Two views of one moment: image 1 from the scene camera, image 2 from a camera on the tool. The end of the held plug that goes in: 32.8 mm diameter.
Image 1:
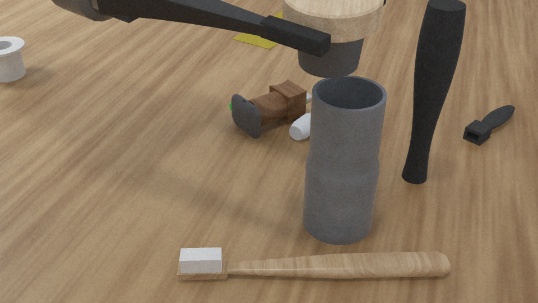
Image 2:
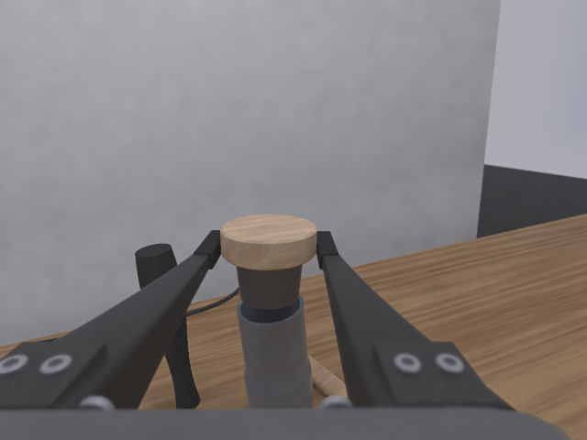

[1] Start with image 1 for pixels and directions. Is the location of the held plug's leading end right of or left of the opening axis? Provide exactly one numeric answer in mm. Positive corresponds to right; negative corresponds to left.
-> -11.6
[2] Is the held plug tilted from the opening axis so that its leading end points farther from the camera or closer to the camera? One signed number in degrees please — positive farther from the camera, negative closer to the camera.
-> +6
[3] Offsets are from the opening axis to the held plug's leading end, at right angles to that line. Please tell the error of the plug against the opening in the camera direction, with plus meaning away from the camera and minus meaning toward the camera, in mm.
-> +3.9 mm
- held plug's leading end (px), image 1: (328, 61)
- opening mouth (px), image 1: (349, 92)
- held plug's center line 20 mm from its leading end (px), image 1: (330, 25)
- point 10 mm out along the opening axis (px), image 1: (351, 74)
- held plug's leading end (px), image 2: (269, 293)
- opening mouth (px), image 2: (270, 304)
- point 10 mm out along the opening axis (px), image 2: (268, 288)
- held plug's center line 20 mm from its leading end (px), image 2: (269, 257)
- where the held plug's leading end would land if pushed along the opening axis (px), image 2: (272, 317)
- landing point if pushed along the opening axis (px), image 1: (326, 87)
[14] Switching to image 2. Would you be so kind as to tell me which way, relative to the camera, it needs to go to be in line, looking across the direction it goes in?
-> Away from the camera
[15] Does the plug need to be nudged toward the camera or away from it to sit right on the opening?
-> Away from it
